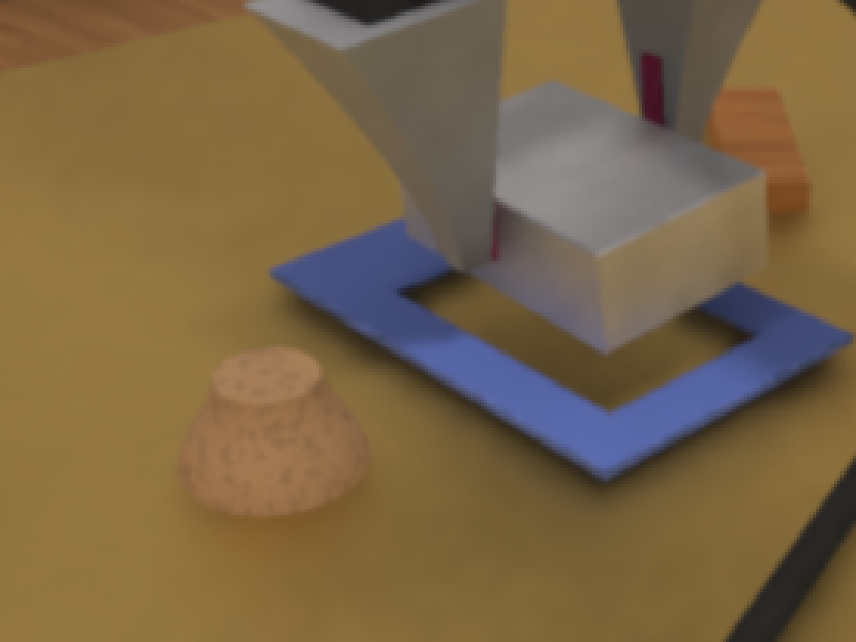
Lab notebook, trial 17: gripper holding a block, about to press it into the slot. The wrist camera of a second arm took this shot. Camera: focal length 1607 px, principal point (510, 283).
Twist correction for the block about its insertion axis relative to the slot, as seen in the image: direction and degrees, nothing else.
counterclockwise 4°
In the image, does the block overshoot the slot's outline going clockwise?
Yes.
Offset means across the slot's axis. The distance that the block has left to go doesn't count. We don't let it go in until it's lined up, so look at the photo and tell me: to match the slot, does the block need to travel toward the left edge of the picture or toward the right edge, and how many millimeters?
Toward the left edge, 1.4 mm
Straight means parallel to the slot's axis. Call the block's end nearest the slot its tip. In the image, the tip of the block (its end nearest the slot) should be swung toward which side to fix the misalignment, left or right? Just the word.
left
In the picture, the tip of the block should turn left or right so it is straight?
left
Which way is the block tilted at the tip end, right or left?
Right
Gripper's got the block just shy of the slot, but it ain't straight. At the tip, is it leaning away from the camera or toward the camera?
Away
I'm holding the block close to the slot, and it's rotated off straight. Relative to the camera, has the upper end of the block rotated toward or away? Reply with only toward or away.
toward
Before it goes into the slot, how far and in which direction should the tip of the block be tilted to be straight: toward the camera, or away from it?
4° toward the camera
